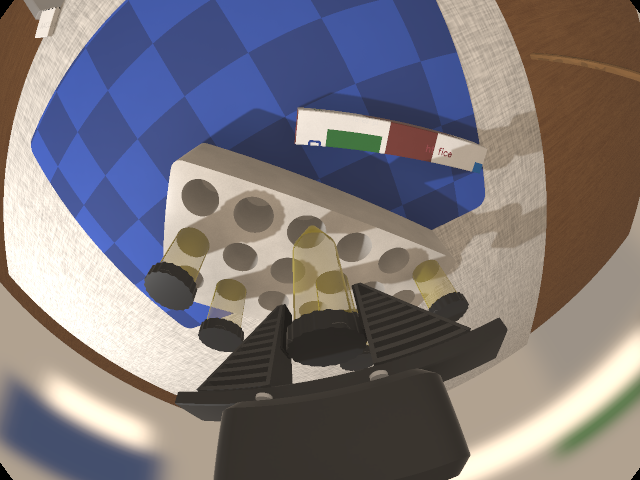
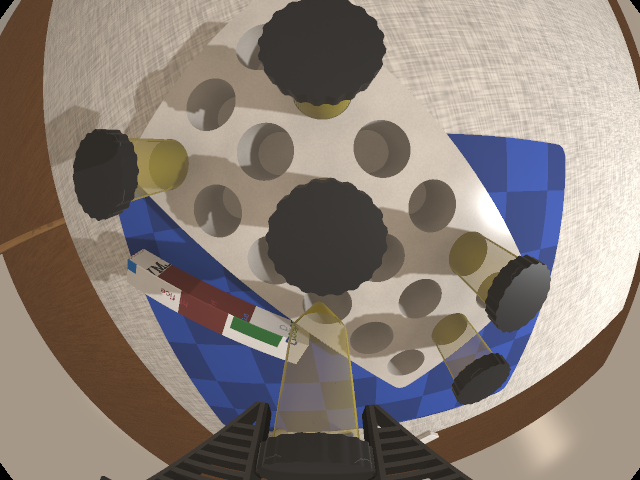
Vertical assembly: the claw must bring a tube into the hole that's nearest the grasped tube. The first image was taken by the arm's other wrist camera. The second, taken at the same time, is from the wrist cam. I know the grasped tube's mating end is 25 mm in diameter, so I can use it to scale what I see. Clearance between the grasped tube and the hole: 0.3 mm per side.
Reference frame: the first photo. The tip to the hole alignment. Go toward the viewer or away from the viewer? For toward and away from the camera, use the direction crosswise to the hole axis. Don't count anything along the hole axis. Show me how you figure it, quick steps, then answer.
The first photo: tip at (312, 229), hole at (306, 232)
The second photo: tip at (319, 306), hole at (327, 305)
Let g be the gap along the axis, d the offset away from the first photo's camera, and s the offset to the right in the first photo
s ≈ 3.8 mm
In the first photo it looks -1.7 mm out along the axis: 0.55 g + 0.84 d - 0.02 s = -1.7
In the second photo it looks 0.7 mm out along the axis: 0.56 g - 0.79 d - 0.25 s = 0.7
Solving: g = 0.1 mm, d = -2.0 mm
Answer: Away

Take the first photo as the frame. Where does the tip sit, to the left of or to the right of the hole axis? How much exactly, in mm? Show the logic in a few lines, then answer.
Tip at (312, 229), hole at (306, 232)
Gap along the axis ≈ 0.1 mm
Pushed straight in, it lands at (312, 229)
Its miss has a component of 5.9 px to the right
Scale that way ≈ 1.56 px/mm
Offset = 5.9 / 1.56 = 3.8 mm
Answer: Right, 3.8 mm

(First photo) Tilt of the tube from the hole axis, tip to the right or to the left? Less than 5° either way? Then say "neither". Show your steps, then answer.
Tip at (312, 229)
50 mm back along its center line: (319, 285)
If it were straight, that would be at (319, 285)
The difference has a component of 0.0 px to the left
At about 2.09 px/mm, that's 0.0 / 2.09 = 0.0 mm
Its tail end leans asin(0.0 / 50) = 0° that way
Answer: neither
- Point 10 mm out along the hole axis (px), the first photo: (307, 241)
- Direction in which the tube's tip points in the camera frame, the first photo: [-0.10, -0.57, 0.81]
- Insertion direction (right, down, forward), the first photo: [-0.10, -0.57, 0.81]
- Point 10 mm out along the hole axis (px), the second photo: (327, 316)
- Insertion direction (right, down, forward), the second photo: [0.00, -0.33, 0.95]
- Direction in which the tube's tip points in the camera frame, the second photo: [0.00, -0.33, 0.95]
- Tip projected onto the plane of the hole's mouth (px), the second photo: (319, 306)
